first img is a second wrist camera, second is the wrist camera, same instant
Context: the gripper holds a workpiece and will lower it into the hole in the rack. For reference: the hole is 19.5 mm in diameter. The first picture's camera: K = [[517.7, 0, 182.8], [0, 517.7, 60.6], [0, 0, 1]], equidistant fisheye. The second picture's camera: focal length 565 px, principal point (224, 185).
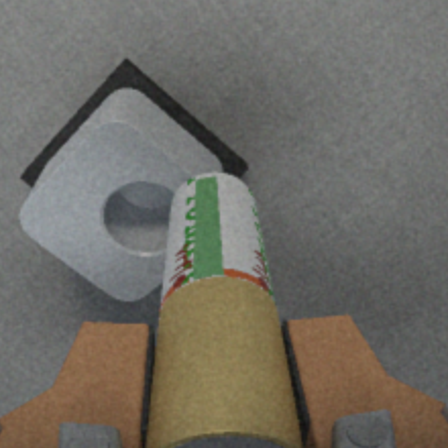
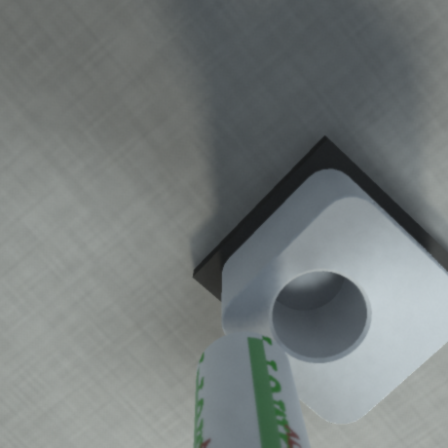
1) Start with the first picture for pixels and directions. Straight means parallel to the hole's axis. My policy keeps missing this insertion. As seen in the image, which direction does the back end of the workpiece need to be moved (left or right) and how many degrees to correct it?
Right, 2 degrees

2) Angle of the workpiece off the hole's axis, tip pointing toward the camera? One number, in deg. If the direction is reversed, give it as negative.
-1

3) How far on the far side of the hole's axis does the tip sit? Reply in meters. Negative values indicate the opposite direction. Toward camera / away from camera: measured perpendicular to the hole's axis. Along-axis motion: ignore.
-0.0082

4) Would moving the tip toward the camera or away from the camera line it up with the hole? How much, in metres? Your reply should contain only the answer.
0.0082 m away

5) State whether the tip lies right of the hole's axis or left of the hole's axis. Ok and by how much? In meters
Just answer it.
0.0156 m right

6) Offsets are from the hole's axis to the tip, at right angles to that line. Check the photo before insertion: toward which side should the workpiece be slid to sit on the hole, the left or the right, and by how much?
The left, 15.6 mm

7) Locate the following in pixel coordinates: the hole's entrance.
(143, 220)

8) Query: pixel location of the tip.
(213, 209)

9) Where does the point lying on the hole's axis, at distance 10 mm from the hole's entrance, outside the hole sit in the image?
(140, 243)

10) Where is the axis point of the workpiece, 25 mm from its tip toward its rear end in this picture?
(216, 278)

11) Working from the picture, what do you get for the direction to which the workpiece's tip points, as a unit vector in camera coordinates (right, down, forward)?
[0.03, -0.22, 0.97]

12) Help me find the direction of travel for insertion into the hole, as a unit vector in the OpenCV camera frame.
[0.00, -0.24, 0.97]

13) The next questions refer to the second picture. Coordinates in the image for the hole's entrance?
(320, 317)

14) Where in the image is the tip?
(243, 373)

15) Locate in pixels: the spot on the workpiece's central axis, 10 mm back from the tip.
(246, 405)

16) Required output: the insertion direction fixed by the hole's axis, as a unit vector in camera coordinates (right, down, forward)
[0.00, -0.24, 0.97]

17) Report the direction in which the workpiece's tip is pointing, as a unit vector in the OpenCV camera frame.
[-0.03, -0.25, 0.97]

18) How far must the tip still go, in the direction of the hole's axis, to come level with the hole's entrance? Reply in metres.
0.0081 m

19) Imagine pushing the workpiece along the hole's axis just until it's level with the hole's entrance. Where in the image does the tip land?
(242, 351)

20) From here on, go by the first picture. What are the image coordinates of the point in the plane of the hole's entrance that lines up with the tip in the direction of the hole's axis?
(211, 192)

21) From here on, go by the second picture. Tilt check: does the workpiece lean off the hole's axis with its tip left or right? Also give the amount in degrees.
1° left

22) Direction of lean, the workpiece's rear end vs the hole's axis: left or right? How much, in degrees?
1° right
